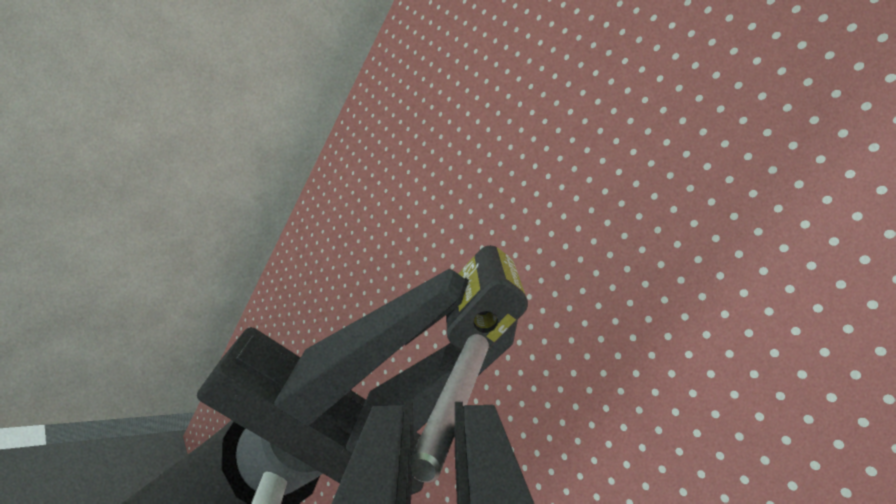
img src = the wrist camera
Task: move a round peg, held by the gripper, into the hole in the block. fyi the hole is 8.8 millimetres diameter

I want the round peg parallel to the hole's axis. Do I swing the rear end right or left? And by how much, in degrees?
right, 13.3°
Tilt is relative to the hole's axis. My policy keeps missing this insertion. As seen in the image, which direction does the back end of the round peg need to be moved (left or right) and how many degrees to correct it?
Right, 13.3 degrees
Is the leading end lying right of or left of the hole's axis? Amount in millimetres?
left, 3.8 mm
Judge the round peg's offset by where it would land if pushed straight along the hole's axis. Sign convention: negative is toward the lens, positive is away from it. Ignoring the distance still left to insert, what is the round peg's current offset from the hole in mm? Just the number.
-3.5
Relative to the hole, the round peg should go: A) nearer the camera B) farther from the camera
B
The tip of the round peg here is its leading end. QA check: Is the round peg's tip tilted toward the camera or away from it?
The tip is tilted 8.3° away from the camera.
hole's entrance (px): (485, 322)
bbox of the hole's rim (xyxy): [473, 311, 498, 333]
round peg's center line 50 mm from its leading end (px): (439, 432)
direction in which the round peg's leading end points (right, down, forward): [0.23, -0.25, 0.94]
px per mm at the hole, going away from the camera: 2.5
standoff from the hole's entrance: 19.3 mm
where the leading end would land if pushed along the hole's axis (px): (473, 315)
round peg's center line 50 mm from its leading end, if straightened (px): (493, 455)
